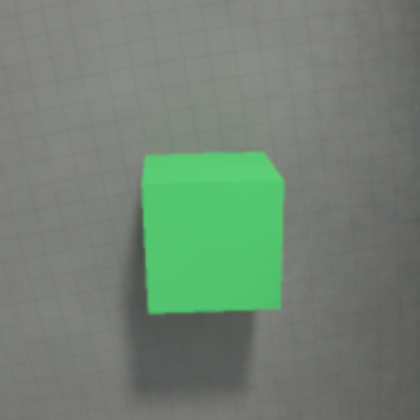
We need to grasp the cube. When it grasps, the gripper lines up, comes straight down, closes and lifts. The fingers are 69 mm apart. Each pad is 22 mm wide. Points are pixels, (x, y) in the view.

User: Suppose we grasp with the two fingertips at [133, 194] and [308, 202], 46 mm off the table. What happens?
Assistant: It's held firmly, and lifts cleanly.
